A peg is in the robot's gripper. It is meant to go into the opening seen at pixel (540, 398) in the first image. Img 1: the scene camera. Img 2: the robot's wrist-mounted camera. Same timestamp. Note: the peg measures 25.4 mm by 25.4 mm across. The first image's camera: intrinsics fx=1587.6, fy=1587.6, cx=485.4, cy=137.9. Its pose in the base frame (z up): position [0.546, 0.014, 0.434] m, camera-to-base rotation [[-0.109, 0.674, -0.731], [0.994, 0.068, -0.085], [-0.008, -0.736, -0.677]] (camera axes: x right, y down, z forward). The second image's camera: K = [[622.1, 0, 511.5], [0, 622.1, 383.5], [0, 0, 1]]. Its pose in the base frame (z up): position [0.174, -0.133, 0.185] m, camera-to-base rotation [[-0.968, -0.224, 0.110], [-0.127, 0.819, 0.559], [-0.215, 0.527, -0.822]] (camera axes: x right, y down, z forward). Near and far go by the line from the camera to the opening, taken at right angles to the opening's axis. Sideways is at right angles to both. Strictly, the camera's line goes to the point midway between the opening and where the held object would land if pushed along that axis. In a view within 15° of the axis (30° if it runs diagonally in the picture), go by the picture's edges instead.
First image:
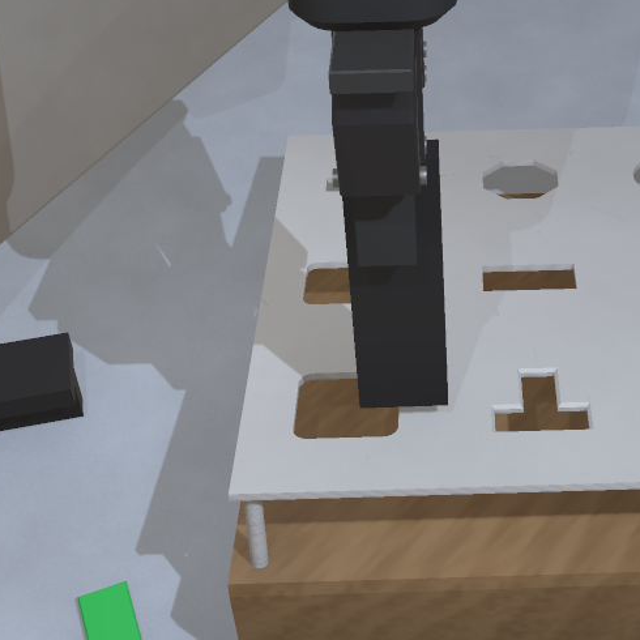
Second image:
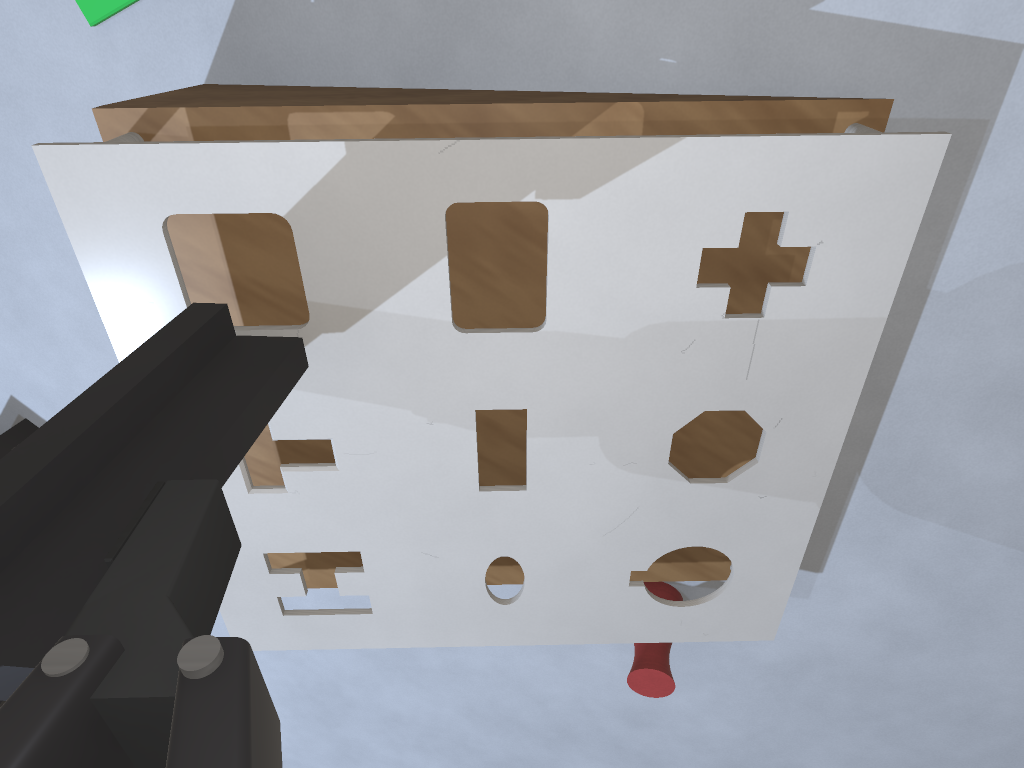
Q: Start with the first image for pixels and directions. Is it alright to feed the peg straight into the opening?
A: No. Swing the peg's rear end 6° to the far side, pivoting on its leading end. Shift the peg 39.8 mm right and 2.6 mm to the near side. Then guide it straight in.
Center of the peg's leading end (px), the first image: x=404, y=375
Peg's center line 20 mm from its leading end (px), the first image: x=401, y=325
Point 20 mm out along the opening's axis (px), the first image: x=540, y=343
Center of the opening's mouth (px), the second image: x=286, y=455
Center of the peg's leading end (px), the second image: x=256, y=350
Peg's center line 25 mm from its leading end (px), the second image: x=205, y=407
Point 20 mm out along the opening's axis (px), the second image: x=264, y=503
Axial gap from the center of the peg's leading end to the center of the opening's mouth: 7.6 mm
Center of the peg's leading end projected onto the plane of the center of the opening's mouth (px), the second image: x=266, y=336
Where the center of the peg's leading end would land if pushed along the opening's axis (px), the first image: x=405, y=396
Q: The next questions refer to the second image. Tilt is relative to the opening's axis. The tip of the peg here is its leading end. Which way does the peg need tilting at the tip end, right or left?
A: Left
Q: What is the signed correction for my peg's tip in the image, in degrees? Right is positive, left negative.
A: -5°
